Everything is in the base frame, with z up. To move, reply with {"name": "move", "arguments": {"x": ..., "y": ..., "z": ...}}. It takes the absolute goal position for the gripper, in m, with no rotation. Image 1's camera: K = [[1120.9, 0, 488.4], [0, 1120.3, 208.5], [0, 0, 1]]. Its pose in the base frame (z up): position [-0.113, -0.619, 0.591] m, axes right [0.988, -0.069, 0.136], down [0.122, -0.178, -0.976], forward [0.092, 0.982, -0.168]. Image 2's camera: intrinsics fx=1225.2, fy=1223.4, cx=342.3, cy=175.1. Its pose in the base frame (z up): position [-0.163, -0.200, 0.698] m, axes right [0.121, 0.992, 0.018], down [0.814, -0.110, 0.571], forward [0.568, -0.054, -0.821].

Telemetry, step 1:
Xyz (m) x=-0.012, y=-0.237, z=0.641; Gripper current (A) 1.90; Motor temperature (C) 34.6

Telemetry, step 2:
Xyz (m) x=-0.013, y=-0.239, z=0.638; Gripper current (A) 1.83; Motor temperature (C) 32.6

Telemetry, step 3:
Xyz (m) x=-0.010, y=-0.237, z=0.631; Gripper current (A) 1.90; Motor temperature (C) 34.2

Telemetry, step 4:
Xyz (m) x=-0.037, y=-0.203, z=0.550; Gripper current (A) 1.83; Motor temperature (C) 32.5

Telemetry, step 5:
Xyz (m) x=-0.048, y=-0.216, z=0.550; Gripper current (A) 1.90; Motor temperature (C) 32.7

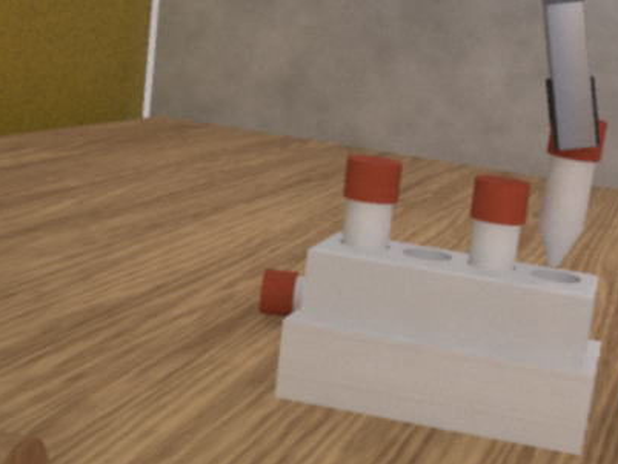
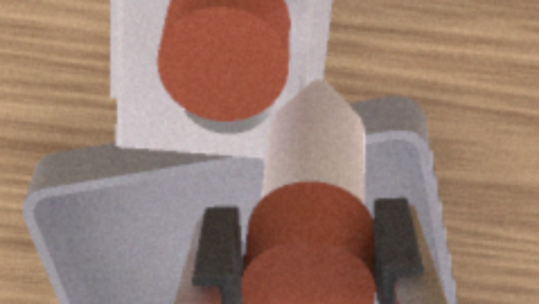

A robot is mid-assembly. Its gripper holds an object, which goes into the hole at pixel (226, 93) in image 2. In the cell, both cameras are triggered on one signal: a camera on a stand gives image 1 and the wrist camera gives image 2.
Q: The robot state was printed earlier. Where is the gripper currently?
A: x=-0.048, y=-0.216, z=0.550
